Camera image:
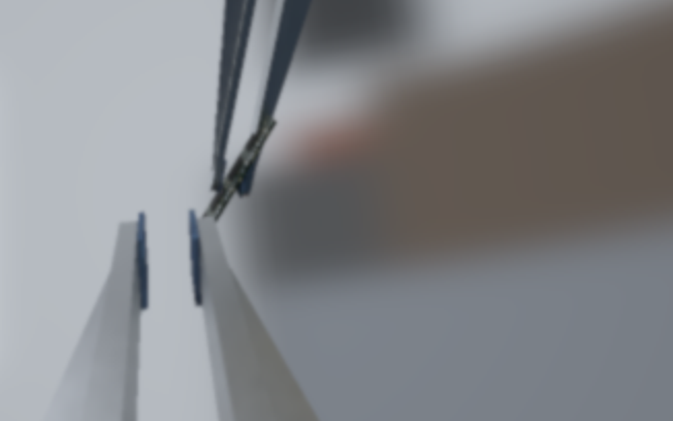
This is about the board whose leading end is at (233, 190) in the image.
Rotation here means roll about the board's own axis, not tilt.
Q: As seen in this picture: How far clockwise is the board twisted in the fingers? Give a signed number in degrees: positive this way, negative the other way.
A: 20
